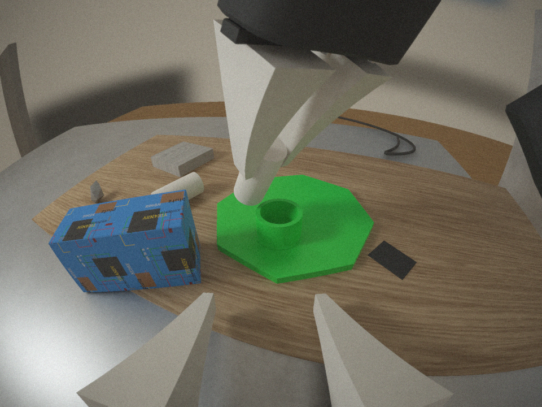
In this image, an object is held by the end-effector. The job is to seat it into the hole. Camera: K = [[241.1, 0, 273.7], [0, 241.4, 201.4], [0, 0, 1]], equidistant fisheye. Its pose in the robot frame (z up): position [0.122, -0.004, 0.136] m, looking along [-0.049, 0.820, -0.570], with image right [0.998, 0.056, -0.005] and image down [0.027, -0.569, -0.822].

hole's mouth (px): (279, 211)
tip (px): (248, 192)
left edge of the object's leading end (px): (233, 190)
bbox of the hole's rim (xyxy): [260, 200, 298, 224]
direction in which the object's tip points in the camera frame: [-0.32, 0.52, 0.79]
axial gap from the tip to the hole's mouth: 8 mm
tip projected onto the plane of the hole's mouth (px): (249, 201)

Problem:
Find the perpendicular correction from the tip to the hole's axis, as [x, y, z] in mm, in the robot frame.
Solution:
[24.1, -12.7, 0.0]

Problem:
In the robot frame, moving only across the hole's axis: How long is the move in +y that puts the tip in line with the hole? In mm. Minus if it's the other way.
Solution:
-13

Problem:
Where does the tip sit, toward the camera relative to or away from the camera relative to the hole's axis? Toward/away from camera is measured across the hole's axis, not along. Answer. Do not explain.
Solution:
away

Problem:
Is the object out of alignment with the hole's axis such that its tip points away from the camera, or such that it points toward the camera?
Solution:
away

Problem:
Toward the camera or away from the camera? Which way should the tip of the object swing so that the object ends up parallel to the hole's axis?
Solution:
toward

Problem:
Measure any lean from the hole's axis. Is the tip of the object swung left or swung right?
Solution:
It's swung left.

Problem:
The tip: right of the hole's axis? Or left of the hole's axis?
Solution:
left

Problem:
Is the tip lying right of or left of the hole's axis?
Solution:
left

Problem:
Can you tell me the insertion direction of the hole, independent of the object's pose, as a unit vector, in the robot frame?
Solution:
[0.00, 0.00, -1.00]
